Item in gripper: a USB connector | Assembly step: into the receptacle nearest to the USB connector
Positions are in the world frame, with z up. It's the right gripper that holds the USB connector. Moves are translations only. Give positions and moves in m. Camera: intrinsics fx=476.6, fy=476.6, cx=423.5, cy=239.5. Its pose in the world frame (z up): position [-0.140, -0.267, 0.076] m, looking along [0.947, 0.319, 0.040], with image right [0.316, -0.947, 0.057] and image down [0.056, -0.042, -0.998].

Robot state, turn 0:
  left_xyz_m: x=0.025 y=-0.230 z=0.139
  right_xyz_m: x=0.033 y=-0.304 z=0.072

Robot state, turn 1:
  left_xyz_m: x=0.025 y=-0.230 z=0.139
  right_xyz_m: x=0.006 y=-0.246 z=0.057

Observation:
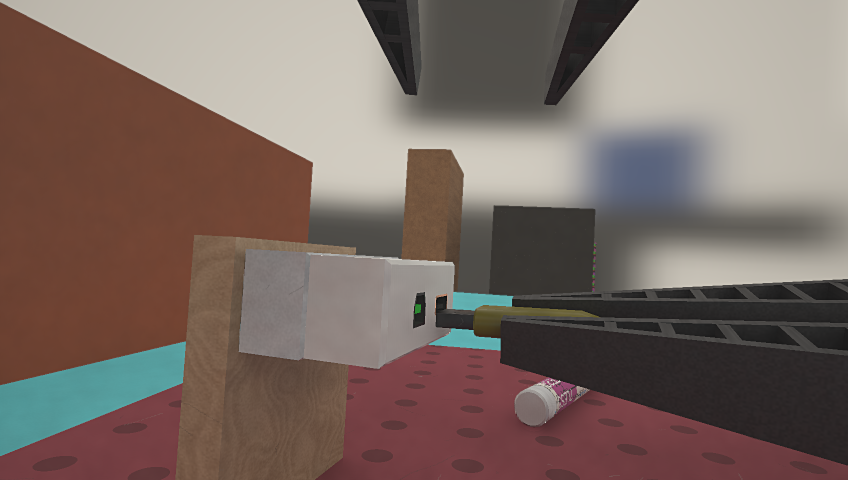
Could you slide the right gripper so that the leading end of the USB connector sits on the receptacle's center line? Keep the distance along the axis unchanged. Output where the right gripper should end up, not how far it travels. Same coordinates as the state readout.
x=0.006 y=-0.246 z=0.061
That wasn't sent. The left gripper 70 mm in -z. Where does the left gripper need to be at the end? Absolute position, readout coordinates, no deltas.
x=0.025 y=-0.230 z=0.069
